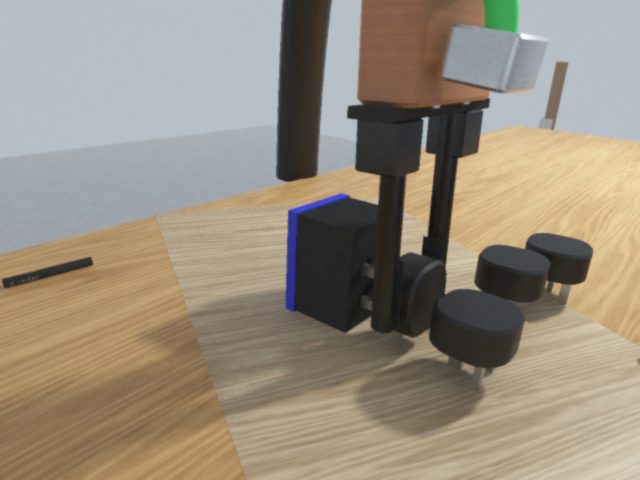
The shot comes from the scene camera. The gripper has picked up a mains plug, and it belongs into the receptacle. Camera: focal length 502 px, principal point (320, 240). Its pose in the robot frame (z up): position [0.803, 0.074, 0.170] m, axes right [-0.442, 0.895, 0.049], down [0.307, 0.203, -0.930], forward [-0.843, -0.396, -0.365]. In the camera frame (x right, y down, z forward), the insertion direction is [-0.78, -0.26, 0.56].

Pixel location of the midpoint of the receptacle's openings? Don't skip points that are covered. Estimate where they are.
(375, 274)
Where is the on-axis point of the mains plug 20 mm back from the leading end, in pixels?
(398, 289)
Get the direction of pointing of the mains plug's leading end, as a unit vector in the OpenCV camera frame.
[-0.77, -0.24, 0.60]
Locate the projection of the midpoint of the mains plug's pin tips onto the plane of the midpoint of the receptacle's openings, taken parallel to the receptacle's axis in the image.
(369, 279)
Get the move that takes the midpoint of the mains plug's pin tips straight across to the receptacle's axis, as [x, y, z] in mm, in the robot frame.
[-7.5, 1.6, 0.4]
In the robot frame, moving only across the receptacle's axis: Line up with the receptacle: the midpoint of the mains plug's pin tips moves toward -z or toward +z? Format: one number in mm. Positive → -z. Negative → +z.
-0.4
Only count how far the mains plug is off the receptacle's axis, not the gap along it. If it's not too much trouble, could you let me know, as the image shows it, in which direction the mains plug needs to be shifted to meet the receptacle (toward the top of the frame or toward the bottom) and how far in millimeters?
Toward the top of the frame, 4.0 mm
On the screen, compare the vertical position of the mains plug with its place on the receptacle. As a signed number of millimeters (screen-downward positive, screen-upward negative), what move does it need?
-4.0 mm
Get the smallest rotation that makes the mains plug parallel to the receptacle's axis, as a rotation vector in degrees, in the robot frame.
[-2, 0, 2]
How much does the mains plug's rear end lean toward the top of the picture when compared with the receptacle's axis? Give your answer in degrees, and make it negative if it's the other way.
1
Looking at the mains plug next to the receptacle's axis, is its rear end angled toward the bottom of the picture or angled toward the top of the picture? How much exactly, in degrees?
Up, 1°
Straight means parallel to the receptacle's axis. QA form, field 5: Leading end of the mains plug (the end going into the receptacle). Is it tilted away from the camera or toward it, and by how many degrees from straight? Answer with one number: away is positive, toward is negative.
2°
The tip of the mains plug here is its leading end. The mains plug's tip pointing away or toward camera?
away
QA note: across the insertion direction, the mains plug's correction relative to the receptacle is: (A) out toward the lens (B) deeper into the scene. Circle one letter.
B
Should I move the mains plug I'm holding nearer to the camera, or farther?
I should move it farther.
